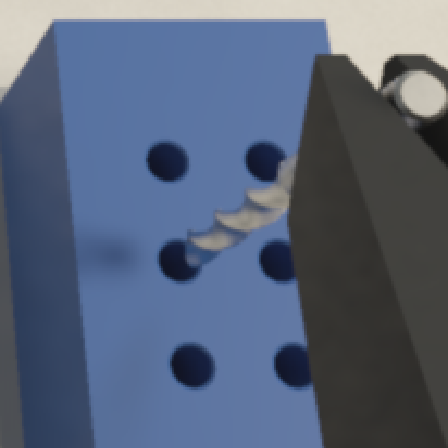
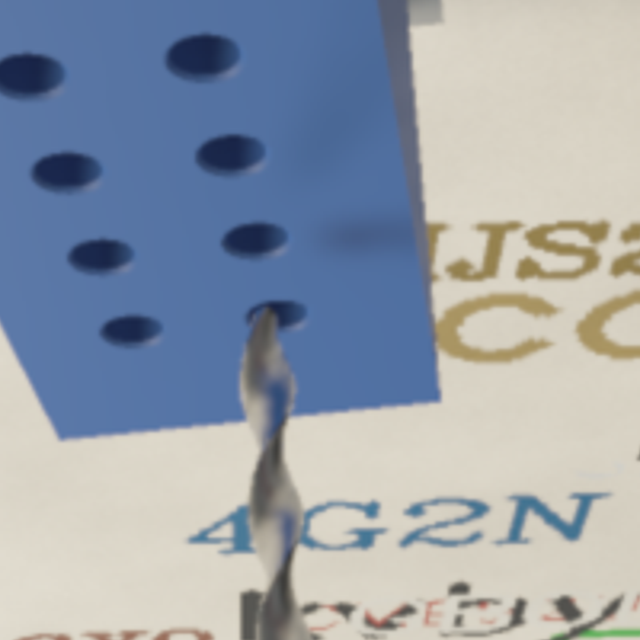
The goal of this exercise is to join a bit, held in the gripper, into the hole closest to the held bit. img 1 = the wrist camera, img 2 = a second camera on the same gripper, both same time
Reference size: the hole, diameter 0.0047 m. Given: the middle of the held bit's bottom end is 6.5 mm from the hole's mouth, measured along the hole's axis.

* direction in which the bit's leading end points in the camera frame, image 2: [-0.08, -0.95, 0.29]
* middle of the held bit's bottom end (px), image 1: (193, 249)
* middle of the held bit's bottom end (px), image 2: (264, 320)
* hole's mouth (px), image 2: (257, 241)
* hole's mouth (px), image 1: (179, 261)
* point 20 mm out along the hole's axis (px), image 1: (232, 225)
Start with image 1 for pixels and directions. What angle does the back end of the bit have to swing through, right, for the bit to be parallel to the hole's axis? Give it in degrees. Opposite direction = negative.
0
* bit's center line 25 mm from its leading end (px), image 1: (267, 199)
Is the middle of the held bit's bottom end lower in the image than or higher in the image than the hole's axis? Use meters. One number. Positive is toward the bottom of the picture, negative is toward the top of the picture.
-0.0001
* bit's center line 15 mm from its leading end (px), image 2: (275, 509)
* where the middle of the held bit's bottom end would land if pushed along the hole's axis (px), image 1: (177, 260)
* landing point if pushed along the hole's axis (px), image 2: (259, 242)
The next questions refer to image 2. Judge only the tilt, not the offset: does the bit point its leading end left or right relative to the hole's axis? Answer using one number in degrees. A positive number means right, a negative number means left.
0
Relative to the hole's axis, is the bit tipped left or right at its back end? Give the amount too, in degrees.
0 degrees
